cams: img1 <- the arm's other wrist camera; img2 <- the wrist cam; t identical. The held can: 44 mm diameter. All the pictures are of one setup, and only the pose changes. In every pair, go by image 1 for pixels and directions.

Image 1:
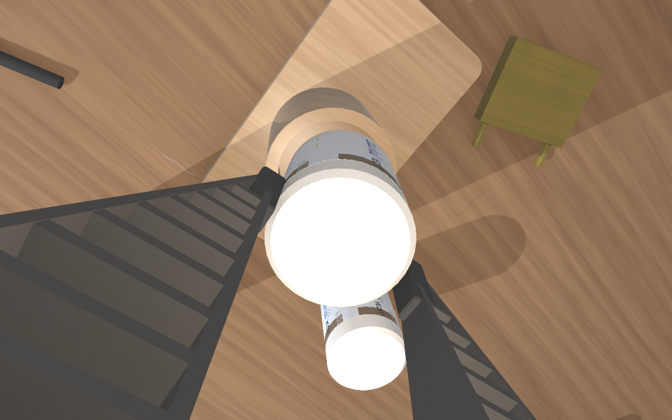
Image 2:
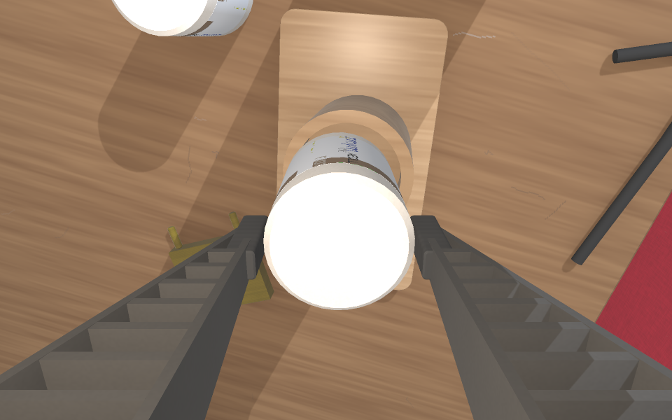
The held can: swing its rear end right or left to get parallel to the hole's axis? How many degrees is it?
right, 5°
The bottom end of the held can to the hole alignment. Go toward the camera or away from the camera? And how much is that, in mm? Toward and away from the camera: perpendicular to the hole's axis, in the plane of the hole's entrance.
toward, 1.2 mm
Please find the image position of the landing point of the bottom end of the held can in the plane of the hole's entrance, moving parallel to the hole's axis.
(337, 174)
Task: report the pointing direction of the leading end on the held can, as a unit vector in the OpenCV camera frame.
[0.00, -0.35, 0.94]

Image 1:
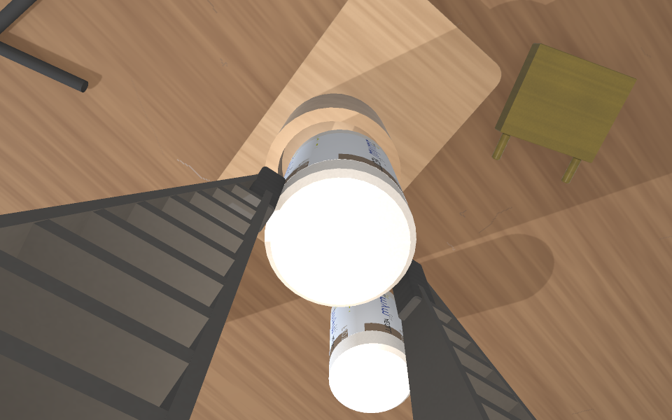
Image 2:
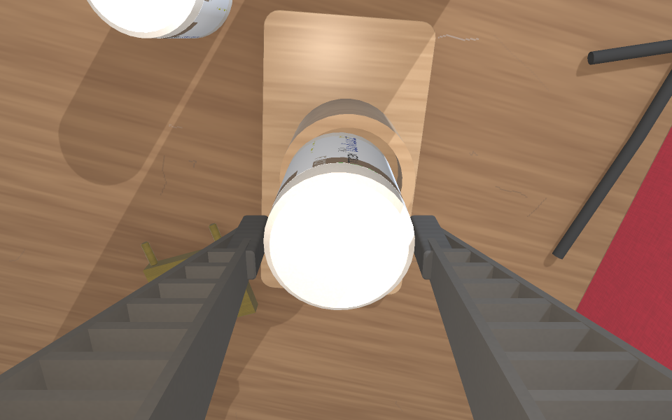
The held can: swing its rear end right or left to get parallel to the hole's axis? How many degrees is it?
0°
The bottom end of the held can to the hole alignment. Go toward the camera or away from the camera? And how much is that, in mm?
toward, 1.6 mm
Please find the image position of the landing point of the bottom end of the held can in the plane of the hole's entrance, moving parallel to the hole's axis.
(340, 180)
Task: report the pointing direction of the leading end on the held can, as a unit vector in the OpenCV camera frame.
[0.00, -0.35, 0.94]

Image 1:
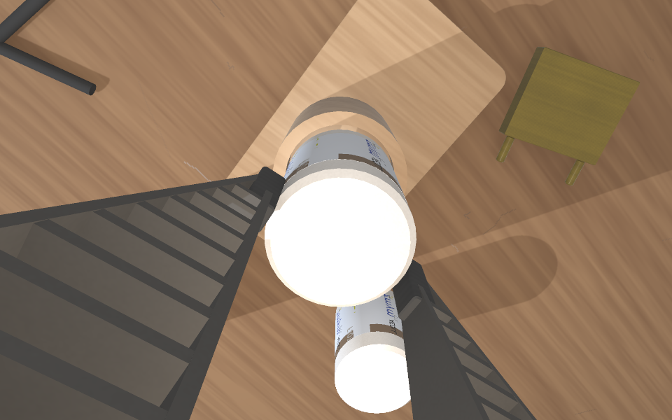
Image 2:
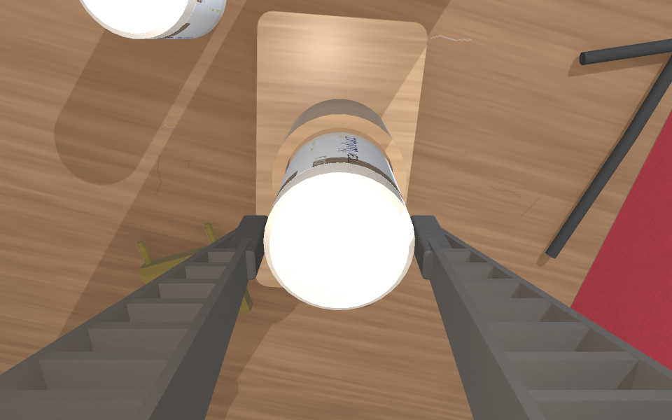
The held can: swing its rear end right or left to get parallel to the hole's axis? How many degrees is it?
0°
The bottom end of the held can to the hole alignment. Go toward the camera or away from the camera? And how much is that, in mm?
0.0 mm
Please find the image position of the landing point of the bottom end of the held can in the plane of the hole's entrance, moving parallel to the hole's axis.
(340, 179)
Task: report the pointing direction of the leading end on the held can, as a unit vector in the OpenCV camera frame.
[0.00, -0.35, 0.94]

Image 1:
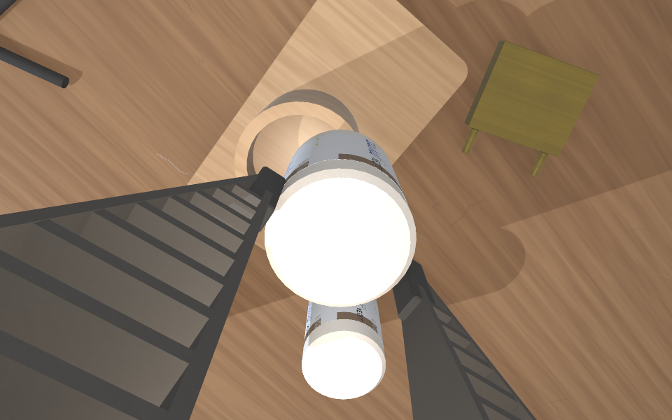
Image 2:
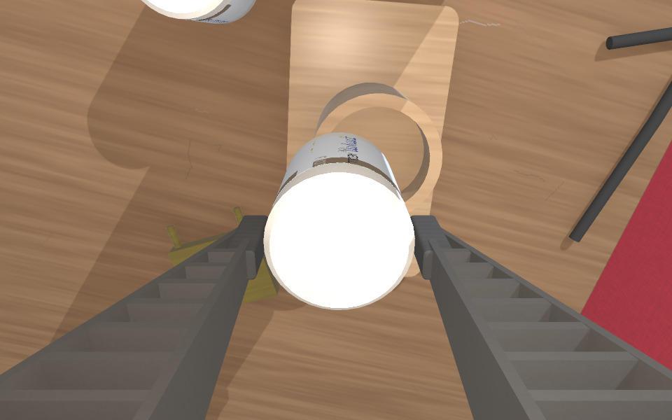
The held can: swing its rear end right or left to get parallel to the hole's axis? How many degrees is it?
0°
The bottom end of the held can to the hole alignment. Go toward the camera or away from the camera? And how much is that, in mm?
toward, 0.2 mm
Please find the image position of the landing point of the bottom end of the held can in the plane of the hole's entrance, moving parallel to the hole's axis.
(340, 174)
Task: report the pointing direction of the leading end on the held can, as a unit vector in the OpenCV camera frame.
[0.00, -0.35, 0.94]

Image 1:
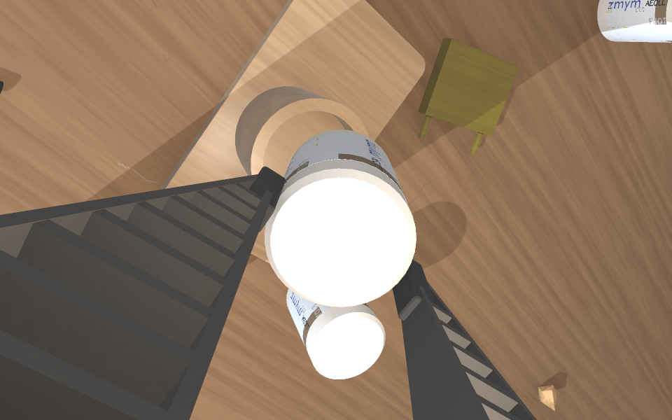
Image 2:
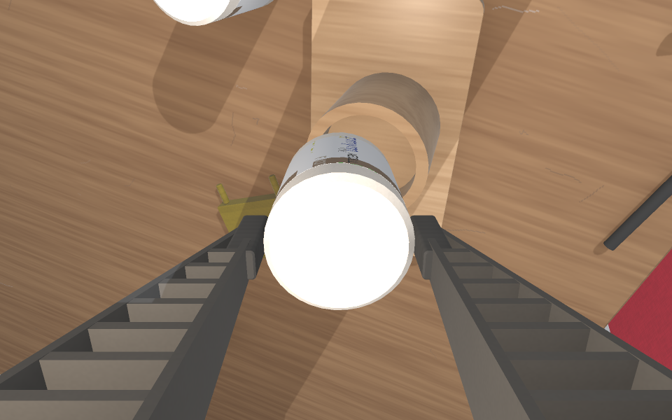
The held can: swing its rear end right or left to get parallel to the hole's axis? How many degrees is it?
right, 20°
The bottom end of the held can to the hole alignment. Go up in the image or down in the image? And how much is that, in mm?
up, 3.2 mm
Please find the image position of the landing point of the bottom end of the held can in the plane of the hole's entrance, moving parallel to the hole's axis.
(324, 168)
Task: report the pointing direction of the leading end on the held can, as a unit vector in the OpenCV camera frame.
[0.00, -0.35, 0.94]

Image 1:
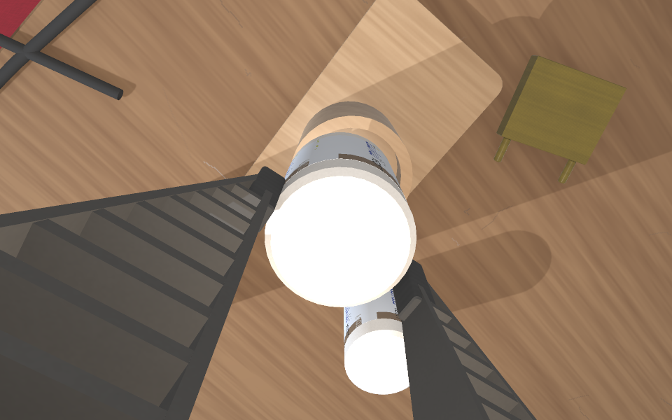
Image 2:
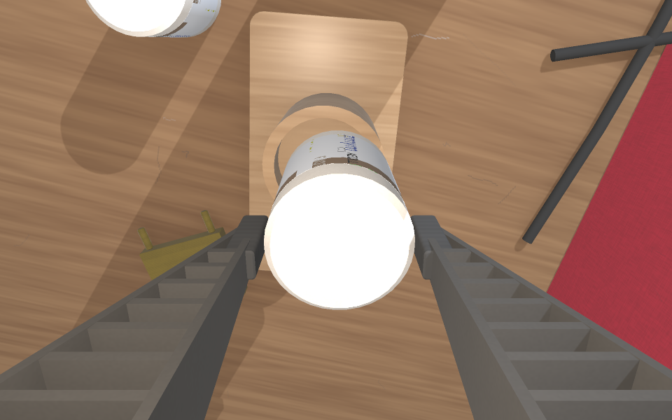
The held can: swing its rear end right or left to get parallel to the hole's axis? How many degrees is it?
0°
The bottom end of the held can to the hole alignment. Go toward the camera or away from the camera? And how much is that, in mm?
away, 3.7 mm
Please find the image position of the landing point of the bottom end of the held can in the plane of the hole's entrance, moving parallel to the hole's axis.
(340, 170)
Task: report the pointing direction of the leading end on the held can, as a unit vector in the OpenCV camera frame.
[0.00, -0.33, 0.94]
